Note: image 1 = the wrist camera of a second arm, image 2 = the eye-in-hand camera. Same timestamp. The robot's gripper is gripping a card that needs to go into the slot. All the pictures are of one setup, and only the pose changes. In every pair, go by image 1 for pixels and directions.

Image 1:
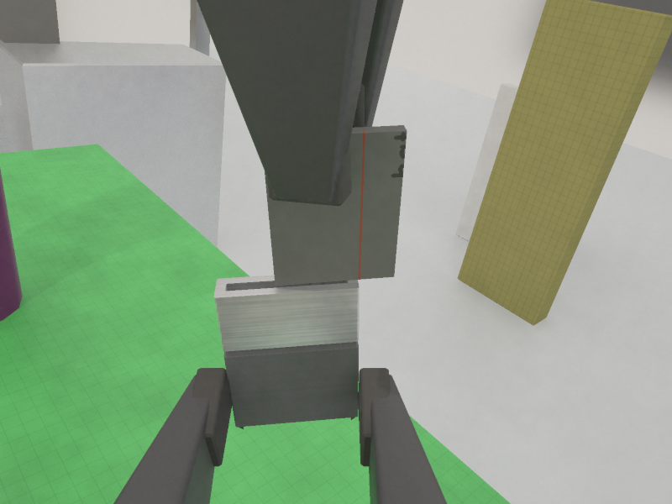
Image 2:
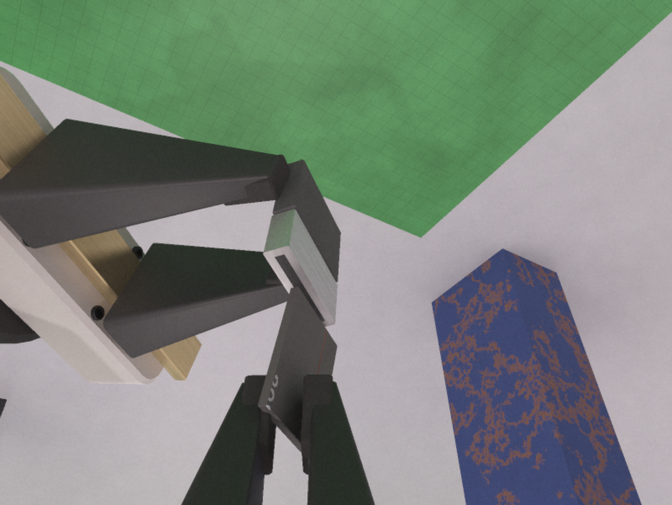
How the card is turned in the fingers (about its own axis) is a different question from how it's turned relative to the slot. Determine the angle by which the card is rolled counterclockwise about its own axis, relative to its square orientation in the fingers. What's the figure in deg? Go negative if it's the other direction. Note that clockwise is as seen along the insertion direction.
23.5

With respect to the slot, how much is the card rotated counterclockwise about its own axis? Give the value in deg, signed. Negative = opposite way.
1.2

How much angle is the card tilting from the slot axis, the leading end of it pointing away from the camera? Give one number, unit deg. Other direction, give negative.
6.4

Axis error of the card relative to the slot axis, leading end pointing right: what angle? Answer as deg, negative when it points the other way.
-0.5

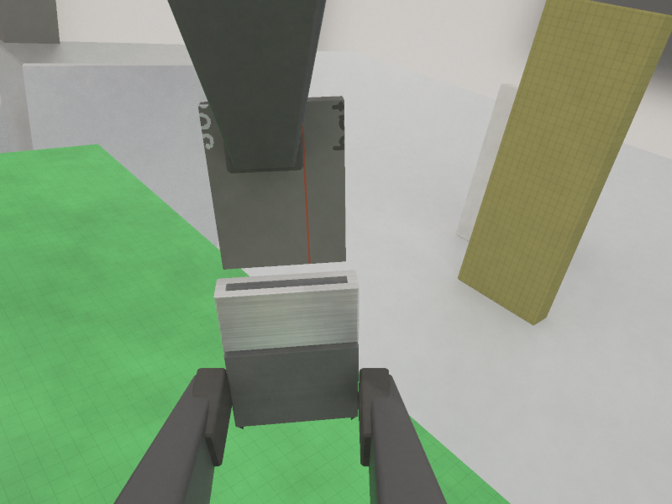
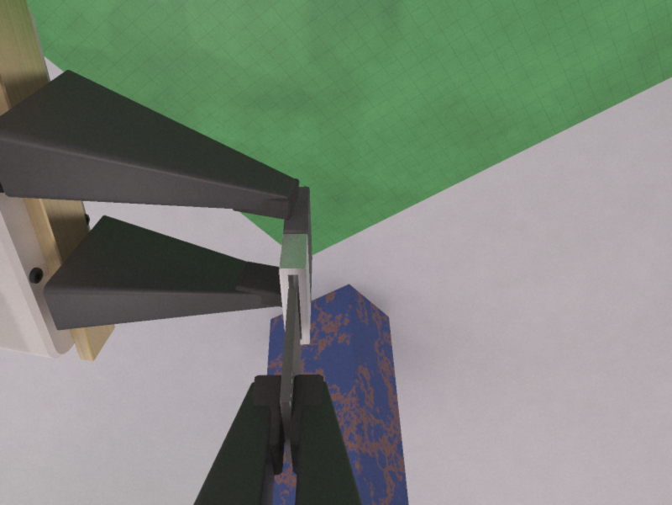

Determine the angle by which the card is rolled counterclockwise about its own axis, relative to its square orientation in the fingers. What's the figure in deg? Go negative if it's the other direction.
0.0

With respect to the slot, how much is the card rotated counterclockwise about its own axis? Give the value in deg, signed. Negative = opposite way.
0.0

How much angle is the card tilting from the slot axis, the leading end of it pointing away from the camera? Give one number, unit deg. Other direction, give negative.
-0.1

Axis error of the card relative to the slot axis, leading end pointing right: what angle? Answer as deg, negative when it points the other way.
0.1

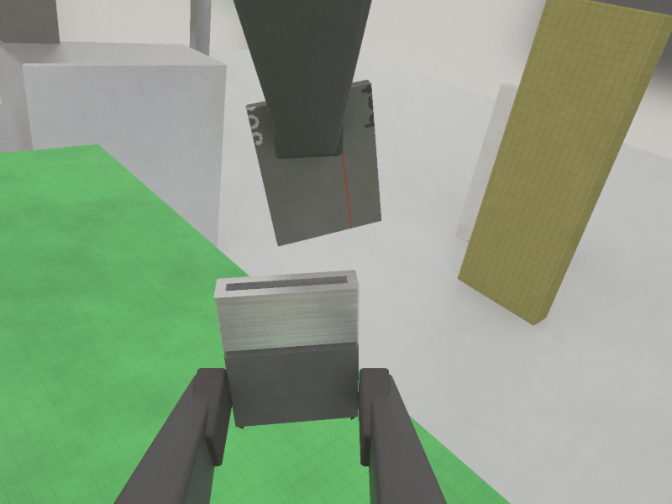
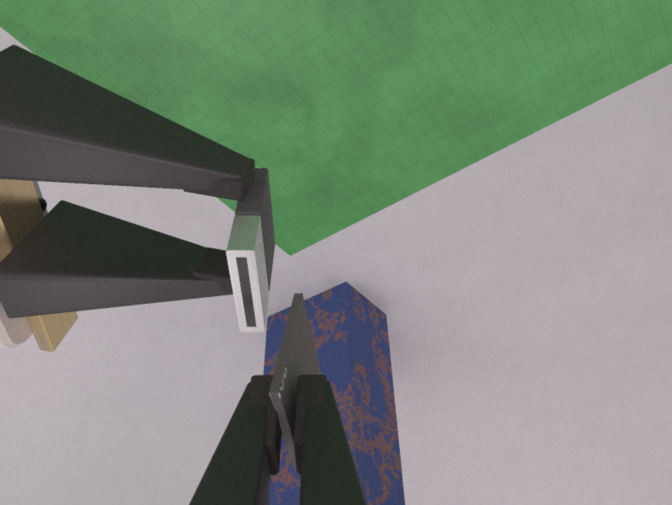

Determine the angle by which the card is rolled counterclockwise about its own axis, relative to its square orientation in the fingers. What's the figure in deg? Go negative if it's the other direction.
8.8

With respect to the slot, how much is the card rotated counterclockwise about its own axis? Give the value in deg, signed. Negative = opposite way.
9.1

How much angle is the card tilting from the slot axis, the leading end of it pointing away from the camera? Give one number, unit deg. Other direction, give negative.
6.3

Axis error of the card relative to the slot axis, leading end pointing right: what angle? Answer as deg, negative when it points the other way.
6.1

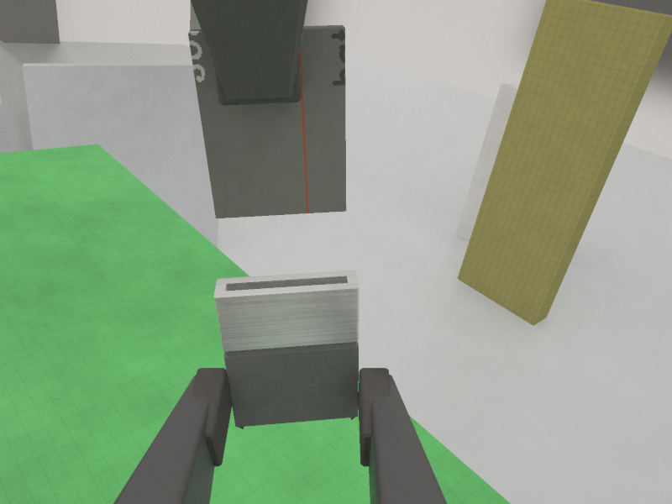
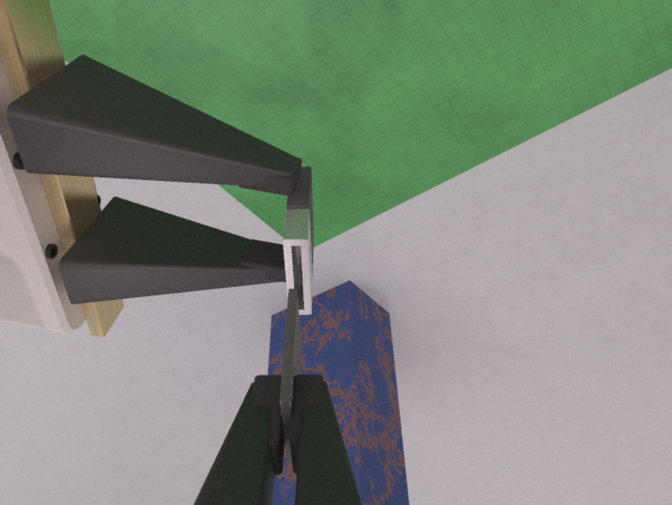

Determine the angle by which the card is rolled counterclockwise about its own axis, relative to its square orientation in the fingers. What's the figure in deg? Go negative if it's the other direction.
0.0

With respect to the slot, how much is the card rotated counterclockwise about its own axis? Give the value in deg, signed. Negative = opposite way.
0.0

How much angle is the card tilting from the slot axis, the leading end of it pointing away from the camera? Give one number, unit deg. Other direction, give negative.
0.0

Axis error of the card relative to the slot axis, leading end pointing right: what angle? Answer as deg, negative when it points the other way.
0.0

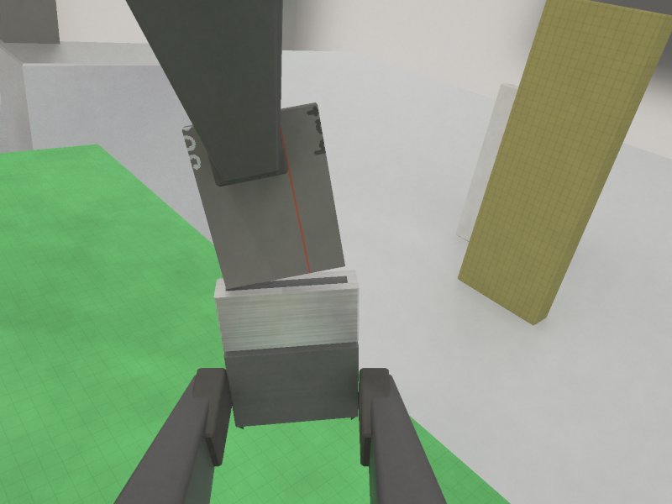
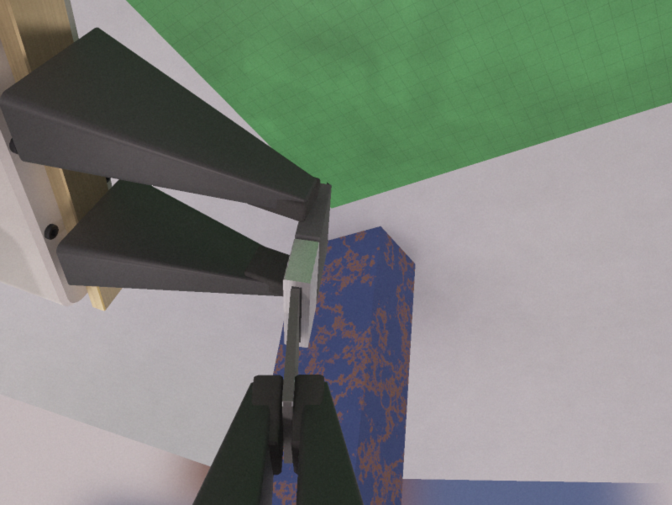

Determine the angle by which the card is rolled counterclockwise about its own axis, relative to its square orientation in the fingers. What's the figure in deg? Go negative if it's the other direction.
-2.7

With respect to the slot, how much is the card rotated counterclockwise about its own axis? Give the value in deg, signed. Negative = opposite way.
1.3

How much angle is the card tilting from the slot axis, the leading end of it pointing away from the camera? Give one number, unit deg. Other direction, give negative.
-8.1

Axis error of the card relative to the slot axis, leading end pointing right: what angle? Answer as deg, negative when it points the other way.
7.4
